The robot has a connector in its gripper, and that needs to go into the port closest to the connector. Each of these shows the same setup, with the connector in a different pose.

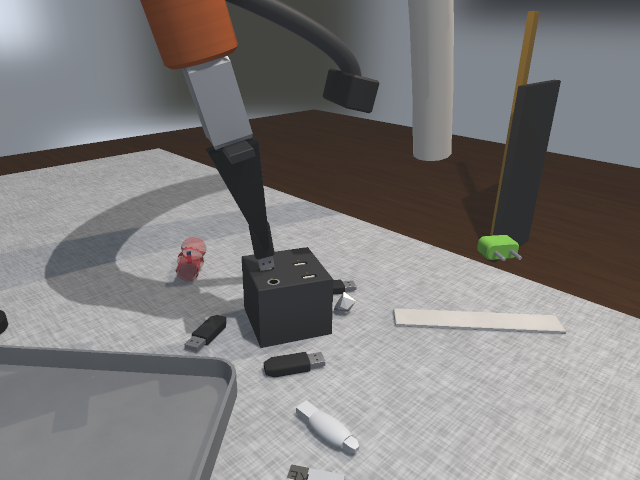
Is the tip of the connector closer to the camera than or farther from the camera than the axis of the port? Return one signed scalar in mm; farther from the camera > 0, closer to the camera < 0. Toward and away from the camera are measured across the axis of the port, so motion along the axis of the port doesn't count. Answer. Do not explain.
-2.7

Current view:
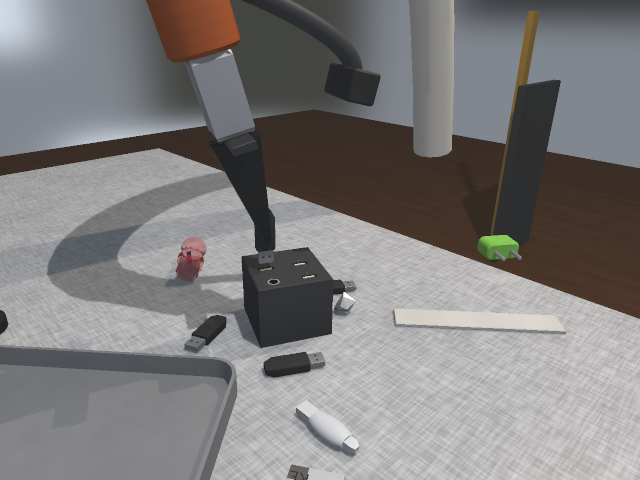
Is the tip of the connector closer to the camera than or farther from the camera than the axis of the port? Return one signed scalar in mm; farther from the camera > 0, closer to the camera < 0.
0.0

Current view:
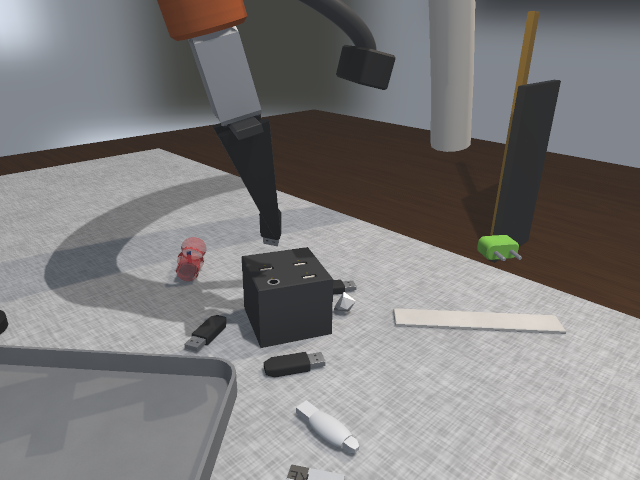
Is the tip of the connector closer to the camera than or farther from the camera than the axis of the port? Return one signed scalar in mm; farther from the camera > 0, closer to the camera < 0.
1.1
